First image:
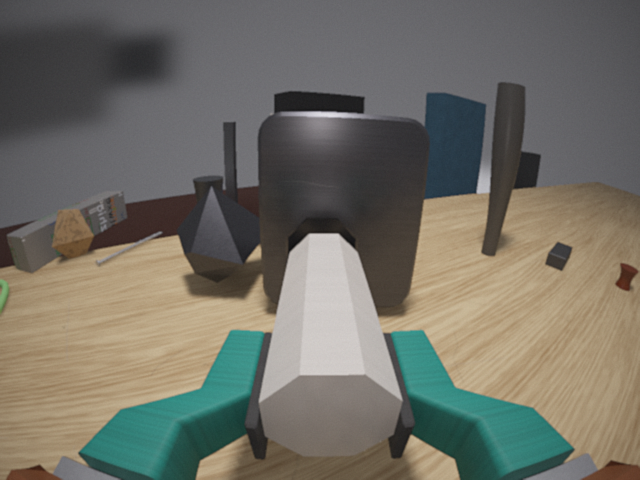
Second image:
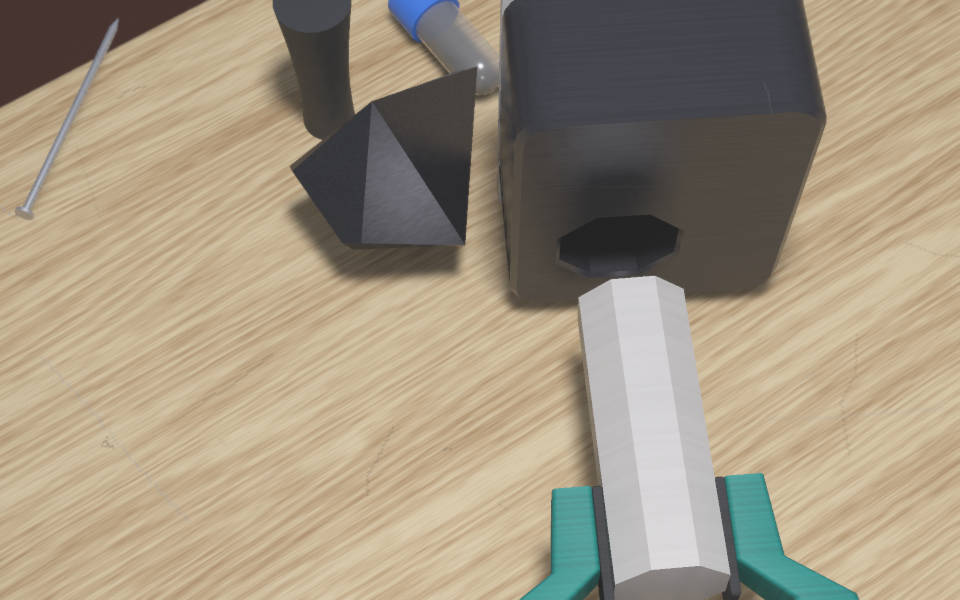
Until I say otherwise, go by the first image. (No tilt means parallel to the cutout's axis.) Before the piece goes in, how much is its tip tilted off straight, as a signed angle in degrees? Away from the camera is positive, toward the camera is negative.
+3°
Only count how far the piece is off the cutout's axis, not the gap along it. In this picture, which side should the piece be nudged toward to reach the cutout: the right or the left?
It should be nudged toward the left.
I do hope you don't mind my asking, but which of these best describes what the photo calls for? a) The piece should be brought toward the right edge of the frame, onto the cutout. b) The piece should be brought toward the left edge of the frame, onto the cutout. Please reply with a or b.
b
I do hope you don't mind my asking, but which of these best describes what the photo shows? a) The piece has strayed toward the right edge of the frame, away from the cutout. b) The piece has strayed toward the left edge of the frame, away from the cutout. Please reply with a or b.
a
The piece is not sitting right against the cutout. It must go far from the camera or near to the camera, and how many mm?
Far from the camera, by 2 mm.
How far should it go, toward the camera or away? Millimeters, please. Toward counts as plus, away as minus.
-2 mm
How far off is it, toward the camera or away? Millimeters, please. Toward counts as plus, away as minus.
+2 mm
